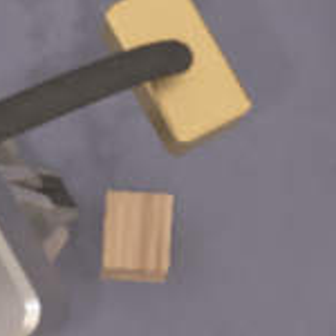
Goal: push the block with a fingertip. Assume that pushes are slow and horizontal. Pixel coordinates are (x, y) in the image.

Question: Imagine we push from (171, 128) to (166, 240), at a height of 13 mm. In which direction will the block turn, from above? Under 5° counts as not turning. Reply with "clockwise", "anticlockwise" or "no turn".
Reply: clockwise
